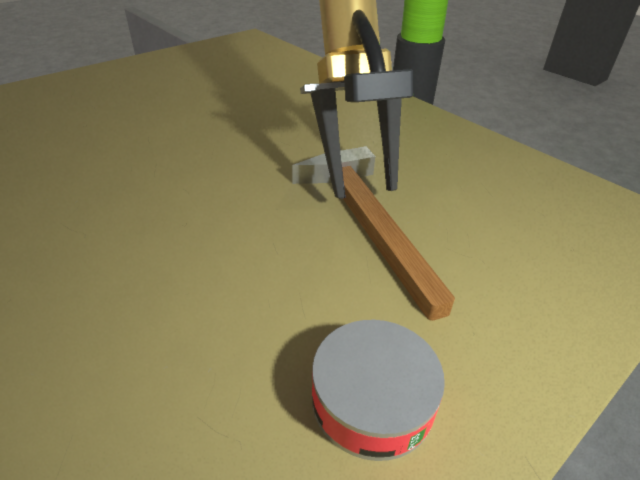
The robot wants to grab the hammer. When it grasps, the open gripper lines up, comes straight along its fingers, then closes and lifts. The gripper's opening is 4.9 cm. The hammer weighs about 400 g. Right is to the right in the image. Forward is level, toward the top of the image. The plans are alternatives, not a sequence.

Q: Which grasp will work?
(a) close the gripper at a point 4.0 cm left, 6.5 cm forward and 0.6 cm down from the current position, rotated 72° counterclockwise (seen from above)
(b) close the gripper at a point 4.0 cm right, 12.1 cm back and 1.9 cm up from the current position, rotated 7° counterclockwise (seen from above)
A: (a)

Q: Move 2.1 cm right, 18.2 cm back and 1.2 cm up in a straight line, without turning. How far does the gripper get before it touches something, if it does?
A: About 16.6 cm

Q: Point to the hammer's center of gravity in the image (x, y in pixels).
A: [344, 173]

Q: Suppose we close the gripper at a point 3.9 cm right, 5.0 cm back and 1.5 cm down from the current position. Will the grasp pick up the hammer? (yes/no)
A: no

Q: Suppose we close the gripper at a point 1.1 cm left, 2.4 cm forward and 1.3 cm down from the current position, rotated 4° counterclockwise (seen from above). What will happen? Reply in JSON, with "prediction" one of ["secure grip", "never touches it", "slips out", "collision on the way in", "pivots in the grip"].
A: {"prediction": "secure grip"}
